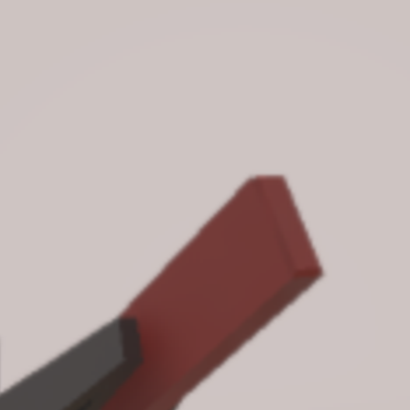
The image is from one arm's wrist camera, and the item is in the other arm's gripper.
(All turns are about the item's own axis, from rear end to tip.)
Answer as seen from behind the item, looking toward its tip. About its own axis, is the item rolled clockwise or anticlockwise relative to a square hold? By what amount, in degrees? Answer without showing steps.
13° clockwise
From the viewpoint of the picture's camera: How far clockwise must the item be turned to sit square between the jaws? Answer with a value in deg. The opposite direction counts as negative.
13
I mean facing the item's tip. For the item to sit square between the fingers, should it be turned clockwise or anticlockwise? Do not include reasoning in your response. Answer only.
Clockwise
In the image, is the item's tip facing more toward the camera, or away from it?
Toward
